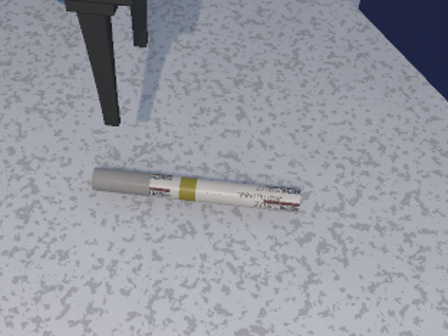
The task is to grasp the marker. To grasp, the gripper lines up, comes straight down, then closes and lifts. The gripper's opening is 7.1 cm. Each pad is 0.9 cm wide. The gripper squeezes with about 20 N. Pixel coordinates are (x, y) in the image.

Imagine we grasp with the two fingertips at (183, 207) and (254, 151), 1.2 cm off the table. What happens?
It slips out of the fingers as they lift.
